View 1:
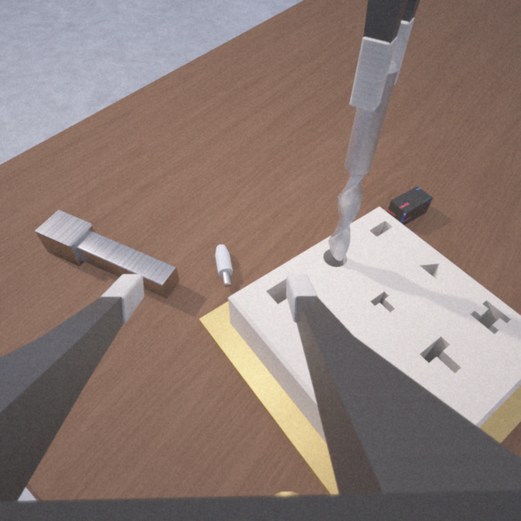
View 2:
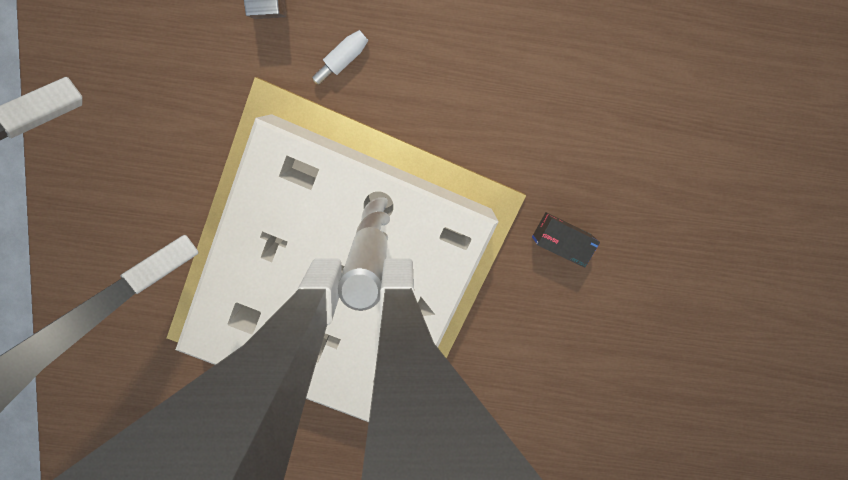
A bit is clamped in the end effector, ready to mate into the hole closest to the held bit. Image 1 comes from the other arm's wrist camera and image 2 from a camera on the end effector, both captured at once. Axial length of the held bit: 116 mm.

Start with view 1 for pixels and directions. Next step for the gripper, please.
It's lined up and straight, so guide it straight in.

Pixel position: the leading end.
[336, 253]

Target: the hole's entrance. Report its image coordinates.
[335, 257]

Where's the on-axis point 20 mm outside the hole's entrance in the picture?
[340, 236]

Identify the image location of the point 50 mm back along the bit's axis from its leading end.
[351, 190]

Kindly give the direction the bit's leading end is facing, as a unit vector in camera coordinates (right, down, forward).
[-0.02, 0.64, 0.77]

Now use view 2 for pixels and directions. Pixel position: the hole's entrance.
[378, 206]

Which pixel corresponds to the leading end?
[378, 208]

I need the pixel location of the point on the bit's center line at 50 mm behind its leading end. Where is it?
[372, 233]

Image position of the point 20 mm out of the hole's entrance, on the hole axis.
[375, 215]

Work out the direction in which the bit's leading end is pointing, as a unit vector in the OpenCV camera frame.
[-0.03, -0.26, 0.97]

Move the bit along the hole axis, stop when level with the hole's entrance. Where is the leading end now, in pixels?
[378, 206]

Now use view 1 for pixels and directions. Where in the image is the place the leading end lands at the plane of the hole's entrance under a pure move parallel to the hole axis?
[335, 257]
